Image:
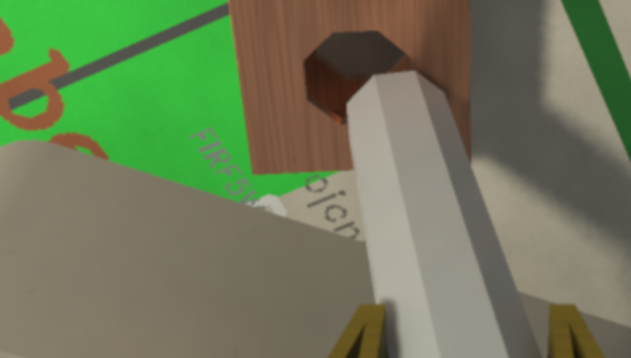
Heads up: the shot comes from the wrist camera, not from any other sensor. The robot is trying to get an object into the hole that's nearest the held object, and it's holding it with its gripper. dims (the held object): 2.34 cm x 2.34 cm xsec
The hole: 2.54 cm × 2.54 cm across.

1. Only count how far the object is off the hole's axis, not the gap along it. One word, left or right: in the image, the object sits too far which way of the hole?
right
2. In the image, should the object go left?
Yes
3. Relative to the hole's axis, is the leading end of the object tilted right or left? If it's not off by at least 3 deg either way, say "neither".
Left
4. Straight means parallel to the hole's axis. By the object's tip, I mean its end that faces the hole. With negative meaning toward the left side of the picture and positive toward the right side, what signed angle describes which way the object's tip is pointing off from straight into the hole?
-8°
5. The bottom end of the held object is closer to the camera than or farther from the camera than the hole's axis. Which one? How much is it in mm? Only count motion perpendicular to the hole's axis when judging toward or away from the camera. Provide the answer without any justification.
8 mm farther
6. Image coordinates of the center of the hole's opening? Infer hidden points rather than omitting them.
(358, 78)
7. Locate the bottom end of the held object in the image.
(396, 115)
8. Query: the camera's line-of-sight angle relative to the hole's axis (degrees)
30
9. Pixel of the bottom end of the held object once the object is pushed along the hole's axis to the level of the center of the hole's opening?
(396, 108)
